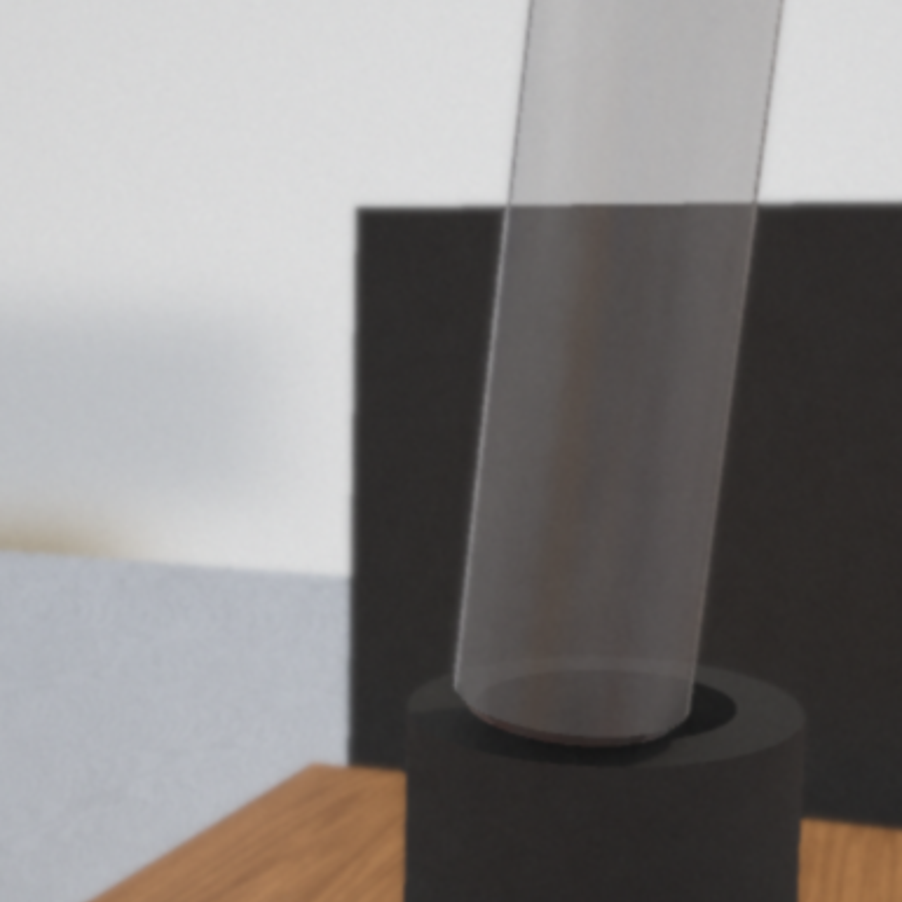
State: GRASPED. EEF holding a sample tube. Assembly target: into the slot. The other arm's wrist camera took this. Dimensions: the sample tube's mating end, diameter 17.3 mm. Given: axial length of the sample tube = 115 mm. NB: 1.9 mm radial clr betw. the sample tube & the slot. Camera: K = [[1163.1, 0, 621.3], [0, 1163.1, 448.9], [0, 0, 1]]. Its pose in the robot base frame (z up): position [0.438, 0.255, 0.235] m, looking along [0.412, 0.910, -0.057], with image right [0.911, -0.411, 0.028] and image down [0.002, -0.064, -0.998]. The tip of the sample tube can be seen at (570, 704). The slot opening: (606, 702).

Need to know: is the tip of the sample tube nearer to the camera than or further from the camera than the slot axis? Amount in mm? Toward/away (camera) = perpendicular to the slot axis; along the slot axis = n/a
nearer, 8.2 mm
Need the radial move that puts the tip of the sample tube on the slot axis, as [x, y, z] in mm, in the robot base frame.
[5.8, 6.5, 0.0]
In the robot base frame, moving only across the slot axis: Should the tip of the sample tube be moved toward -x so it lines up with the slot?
no
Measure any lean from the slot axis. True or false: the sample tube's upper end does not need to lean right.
true
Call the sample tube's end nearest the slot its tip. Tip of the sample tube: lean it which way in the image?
Right
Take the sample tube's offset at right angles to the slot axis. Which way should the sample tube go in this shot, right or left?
It should go right.
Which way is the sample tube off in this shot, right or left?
It's off to the left.
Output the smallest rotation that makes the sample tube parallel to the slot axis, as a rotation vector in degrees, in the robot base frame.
[-5, -3, 0]
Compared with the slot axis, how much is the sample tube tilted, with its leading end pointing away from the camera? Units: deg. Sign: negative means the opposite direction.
4
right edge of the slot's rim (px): (736, 705)
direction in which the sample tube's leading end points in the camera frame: [-0.12, 0.99, 0.12]
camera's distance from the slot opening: 9.6 cm
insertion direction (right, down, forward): [-0.03, 1.00, 0.06]
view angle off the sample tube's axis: 71°
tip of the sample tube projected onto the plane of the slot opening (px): (570, 732)
